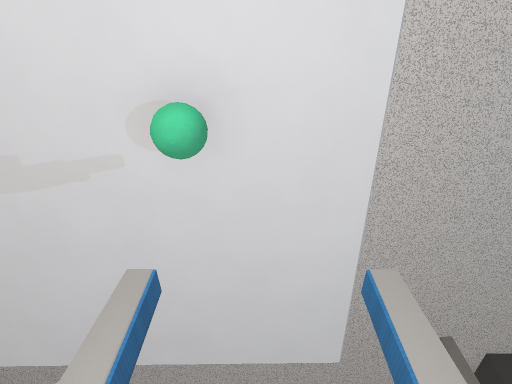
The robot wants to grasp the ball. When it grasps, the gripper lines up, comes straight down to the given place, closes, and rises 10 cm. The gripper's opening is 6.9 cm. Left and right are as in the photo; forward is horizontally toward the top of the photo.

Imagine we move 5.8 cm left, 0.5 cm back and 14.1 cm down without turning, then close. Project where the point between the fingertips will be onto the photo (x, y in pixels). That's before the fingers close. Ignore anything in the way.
(184, 141)

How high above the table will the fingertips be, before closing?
2.0 cm

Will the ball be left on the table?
No
